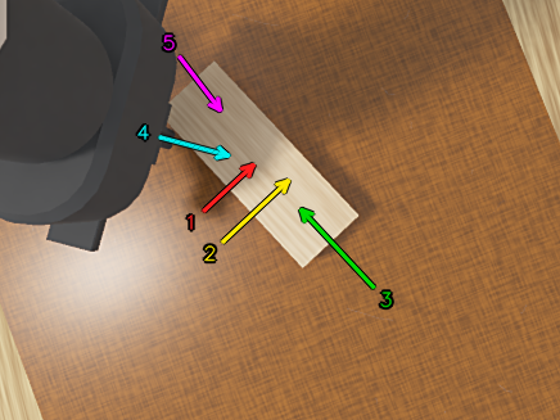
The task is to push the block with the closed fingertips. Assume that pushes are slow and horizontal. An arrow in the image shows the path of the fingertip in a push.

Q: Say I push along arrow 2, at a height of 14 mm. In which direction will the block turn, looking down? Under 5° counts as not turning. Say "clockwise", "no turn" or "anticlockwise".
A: anticlockwise
